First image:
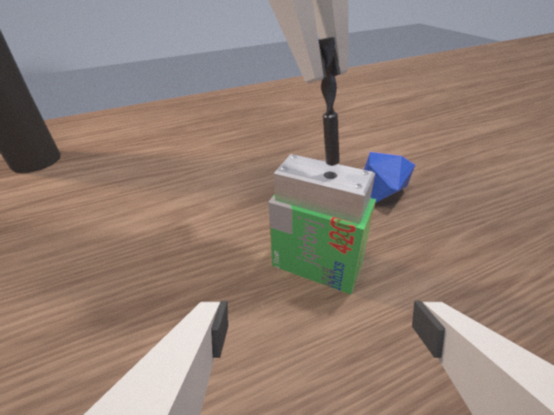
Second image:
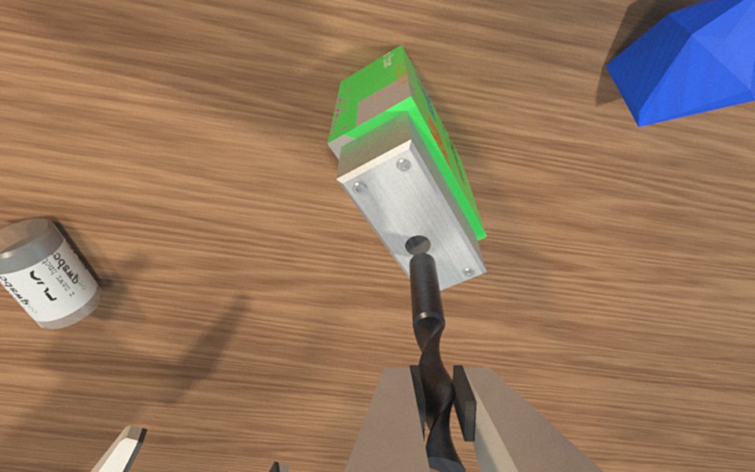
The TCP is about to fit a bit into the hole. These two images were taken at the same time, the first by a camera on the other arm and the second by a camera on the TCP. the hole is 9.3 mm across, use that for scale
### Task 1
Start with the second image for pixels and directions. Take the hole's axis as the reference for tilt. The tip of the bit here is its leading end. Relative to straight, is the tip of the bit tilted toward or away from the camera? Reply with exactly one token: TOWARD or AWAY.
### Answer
AWAY
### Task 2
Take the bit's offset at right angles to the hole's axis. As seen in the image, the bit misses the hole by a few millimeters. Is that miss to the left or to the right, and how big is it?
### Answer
To the right, 0.7 mm
